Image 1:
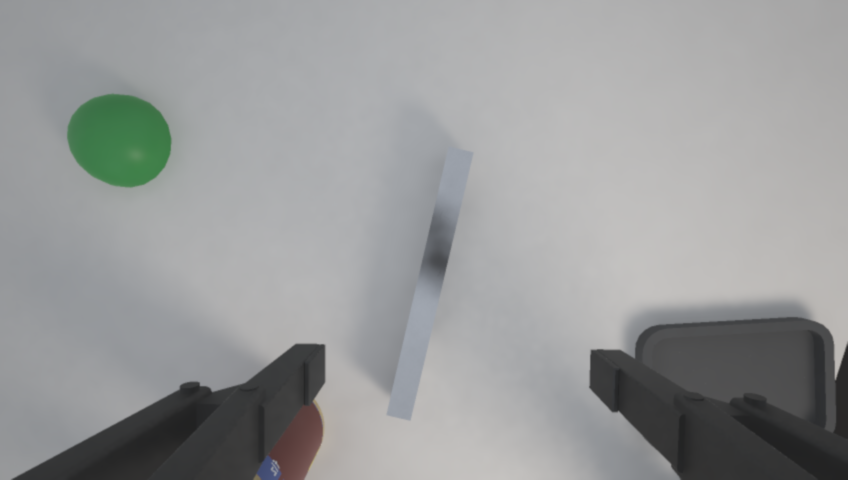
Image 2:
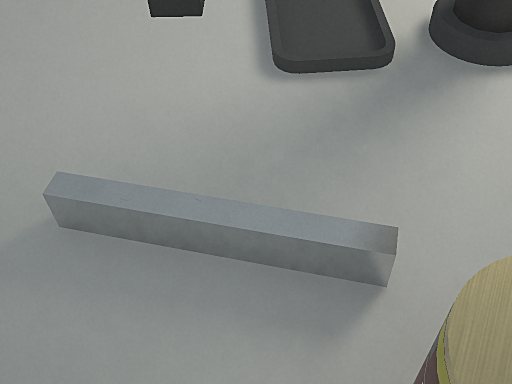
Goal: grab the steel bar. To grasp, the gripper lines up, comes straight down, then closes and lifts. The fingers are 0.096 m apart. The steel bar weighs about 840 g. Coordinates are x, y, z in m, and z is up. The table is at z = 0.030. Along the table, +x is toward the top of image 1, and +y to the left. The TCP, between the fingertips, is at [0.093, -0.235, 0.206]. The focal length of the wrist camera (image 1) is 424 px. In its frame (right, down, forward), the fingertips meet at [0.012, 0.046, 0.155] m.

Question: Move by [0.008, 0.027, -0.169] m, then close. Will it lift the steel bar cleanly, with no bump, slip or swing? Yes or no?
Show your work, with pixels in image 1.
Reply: Open fingertips: [345, 279] and [471, 281]
Their height above the table: 0.007 m
Way in: clear.
The fingers overlap it by 0.024 m from their tips.
Width at the pads: 0.019 m
Once gripped, the pads press on it about 5° from head-on.
Weight: about 840 g
Center of mass: [429, 282], 0.000 m horizontally from the middle of where it's gripped
The pads can hold that.
Answer: Yes

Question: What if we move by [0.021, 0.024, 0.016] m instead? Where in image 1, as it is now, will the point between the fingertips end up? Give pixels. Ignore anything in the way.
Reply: [387, 318]

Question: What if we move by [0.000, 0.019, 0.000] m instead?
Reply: [405, 365]

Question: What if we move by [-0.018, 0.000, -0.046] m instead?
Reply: [450, 370]

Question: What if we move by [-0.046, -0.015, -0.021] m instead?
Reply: [489, 457]
